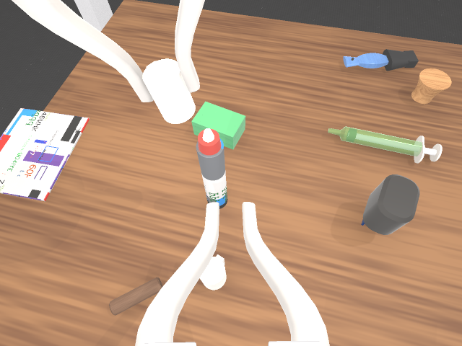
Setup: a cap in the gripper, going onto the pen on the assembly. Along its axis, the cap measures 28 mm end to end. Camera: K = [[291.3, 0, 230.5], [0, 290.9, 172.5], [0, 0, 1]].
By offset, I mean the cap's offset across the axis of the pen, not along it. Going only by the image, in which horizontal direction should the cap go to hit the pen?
Rightward

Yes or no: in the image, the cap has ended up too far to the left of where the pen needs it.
Yes

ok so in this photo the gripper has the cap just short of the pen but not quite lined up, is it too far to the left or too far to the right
too far to the left

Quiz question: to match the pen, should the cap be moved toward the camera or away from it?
Toward it

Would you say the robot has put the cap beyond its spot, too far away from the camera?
Yes

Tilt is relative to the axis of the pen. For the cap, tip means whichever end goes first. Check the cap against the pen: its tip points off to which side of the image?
Right

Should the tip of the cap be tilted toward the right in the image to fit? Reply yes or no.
no

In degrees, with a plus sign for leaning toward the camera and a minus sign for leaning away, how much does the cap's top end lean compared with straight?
-2.7°

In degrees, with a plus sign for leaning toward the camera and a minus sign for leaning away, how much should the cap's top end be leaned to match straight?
+2.7°
